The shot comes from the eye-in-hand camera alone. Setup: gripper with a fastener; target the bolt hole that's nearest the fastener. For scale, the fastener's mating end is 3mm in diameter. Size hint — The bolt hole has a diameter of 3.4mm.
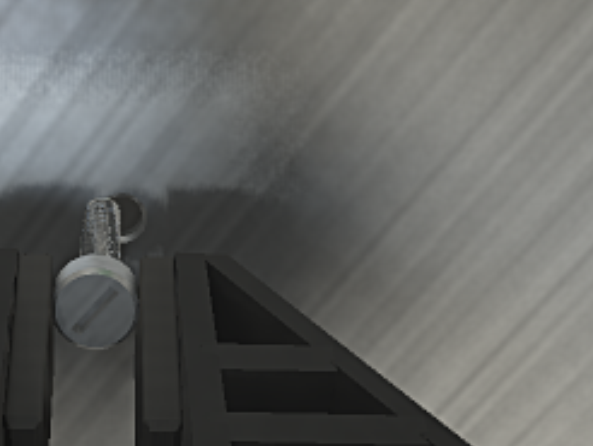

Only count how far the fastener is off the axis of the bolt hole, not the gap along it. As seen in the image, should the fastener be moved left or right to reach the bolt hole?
Right
